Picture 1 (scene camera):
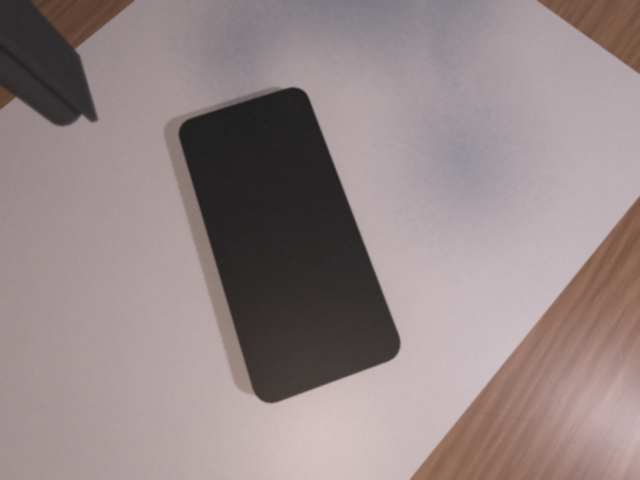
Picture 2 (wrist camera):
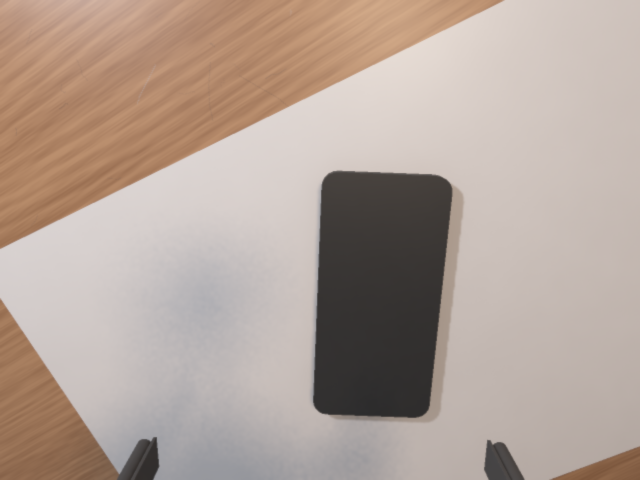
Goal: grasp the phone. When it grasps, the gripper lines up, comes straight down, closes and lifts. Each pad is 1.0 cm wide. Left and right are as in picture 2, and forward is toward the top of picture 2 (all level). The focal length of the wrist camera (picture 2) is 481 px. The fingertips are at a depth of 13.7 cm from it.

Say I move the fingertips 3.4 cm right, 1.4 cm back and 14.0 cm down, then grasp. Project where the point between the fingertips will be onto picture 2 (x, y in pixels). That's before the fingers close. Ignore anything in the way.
[381, 309]

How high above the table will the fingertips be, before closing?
0.3 cm

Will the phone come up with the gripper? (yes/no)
yes

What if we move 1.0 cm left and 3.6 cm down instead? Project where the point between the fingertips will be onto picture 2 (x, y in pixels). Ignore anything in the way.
[294, 384]

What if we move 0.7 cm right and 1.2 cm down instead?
[342, 425]

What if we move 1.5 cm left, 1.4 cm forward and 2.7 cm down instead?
[277, 360]

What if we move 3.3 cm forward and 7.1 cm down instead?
[322, 266]

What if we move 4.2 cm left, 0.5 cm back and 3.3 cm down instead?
[204, 402]

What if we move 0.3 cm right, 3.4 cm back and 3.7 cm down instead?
[329, 463]
